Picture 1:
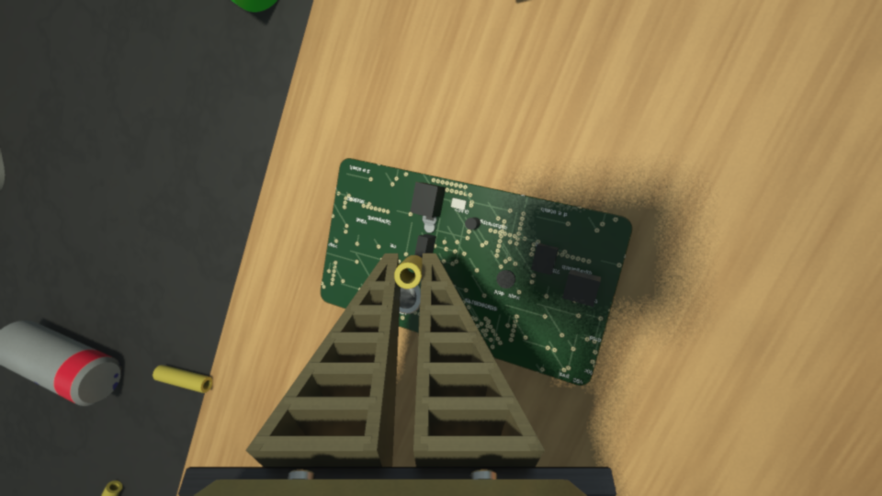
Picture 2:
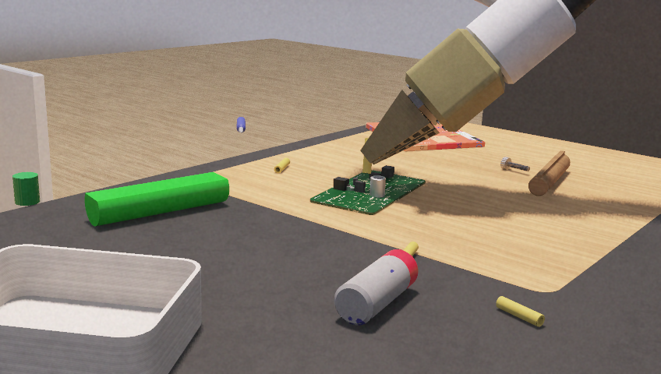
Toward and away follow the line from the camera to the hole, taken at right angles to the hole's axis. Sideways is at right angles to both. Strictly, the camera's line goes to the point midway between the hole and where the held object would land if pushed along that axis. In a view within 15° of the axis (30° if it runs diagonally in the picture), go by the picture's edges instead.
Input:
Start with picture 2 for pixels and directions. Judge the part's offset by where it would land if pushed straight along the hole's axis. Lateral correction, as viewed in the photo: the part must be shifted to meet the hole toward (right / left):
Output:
Right
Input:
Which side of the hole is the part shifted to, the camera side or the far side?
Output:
The far side, 6 mm.
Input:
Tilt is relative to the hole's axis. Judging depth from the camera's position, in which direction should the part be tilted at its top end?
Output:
Toward the camera's position
